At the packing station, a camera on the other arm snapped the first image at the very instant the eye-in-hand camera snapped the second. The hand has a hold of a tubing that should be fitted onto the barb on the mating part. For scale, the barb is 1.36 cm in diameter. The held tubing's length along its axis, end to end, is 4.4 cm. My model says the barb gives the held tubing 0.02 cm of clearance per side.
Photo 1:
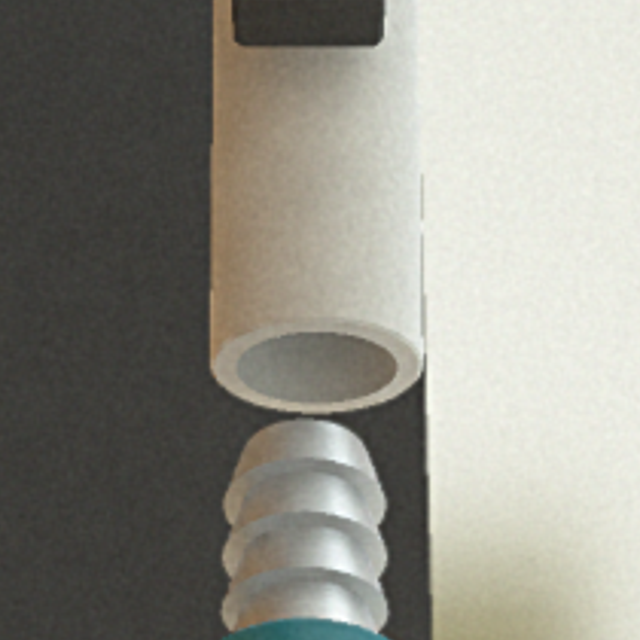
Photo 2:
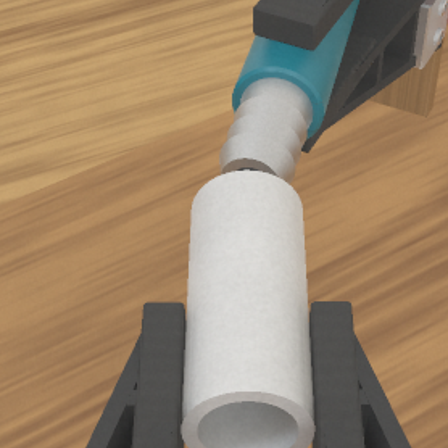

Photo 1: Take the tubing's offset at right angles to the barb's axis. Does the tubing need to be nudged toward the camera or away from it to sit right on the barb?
Away from it
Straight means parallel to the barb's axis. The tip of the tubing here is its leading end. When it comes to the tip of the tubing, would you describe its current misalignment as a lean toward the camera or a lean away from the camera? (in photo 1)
Away
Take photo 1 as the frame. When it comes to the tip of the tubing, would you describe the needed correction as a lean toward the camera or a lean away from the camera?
Toward
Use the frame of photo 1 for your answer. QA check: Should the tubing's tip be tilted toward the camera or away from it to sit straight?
The tip should be tilted 13.6° toward the camera.
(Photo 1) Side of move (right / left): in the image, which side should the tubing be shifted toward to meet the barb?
Left
